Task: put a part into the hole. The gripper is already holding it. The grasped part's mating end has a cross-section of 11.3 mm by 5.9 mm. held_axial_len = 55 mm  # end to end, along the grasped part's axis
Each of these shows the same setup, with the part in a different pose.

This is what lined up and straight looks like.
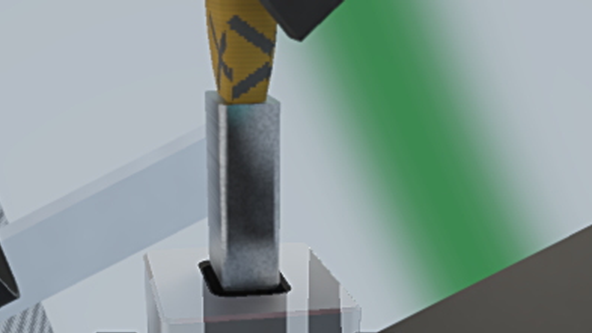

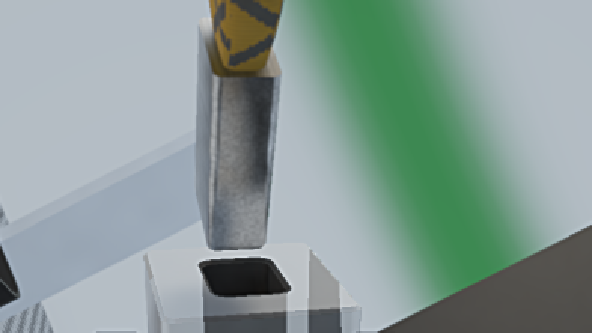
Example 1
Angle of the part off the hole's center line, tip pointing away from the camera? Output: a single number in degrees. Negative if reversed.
+21
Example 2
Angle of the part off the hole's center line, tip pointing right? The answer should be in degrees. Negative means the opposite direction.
-4
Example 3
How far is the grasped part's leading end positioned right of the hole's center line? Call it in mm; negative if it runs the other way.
-1.4
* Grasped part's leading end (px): [229, 217]
